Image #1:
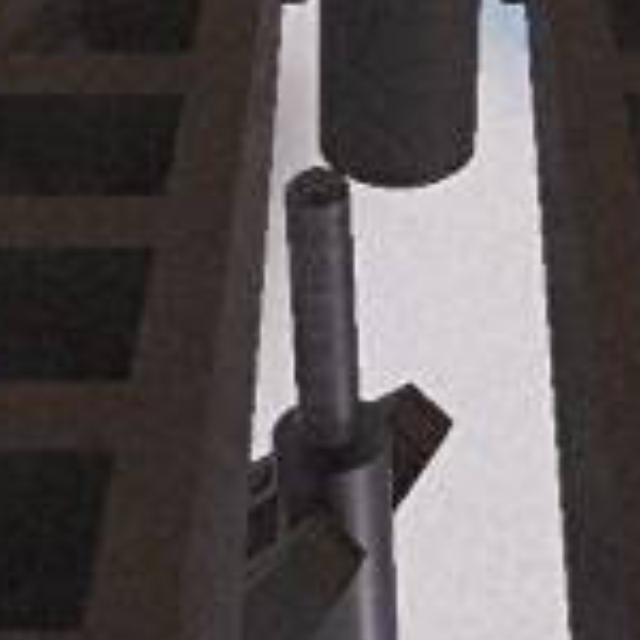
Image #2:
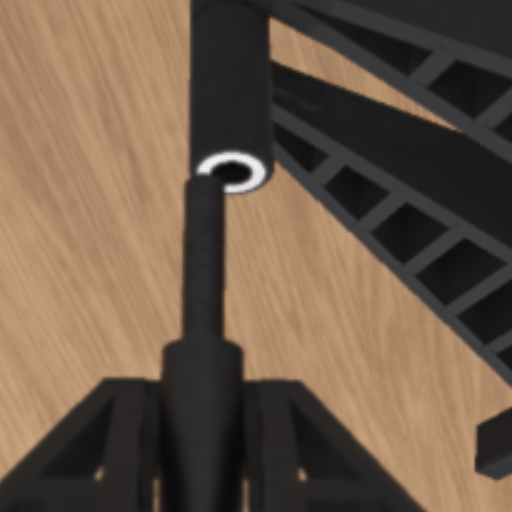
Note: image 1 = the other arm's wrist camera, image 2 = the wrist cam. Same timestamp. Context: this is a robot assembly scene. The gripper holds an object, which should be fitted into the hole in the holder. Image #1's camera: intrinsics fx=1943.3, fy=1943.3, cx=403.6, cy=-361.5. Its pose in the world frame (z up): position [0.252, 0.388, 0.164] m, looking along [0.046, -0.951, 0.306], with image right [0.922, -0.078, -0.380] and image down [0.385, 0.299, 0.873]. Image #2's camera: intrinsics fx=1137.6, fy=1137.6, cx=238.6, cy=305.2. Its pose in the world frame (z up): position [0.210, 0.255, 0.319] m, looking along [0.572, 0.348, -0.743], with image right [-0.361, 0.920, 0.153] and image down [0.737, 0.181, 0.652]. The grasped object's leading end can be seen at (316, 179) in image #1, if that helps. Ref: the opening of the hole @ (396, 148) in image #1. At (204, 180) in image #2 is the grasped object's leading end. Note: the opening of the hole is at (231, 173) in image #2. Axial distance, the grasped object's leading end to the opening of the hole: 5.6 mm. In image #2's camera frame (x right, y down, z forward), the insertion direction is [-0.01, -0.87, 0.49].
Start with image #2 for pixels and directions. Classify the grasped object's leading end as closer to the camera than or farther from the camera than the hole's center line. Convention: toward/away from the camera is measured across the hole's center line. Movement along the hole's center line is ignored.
Closer
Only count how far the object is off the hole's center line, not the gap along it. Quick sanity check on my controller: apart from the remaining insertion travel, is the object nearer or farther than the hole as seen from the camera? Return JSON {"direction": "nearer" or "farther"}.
{"direction": "nearer"}
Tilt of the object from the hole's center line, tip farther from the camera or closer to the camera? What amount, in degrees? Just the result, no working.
3.2 degrees closer
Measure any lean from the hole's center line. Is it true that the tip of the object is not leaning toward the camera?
No
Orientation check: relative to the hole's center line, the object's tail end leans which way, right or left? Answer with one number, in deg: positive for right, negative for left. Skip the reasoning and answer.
-0.5
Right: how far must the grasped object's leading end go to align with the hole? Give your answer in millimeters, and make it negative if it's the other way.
2.6
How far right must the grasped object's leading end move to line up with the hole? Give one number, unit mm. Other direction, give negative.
2.6
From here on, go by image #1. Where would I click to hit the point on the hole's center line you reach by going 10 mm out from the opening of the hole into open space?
(393, 299)
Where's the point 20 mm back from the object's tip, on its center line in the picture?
(331, 460)
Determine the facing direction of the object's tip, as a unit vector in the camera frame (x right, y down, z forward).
[-0.03, -0.96, -0.28]
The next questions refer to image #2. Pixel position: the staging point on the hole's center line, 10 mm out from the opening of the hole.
(232, 255)
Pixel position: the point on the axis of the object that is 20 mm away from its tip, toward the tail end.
(202, 373)
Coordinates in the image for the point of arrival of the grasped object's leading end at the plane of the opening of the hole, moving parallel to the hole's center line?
(205, 133)
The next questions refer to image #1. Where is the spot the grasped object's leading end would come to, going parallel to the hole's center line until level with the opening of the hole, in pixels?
(317, 97)
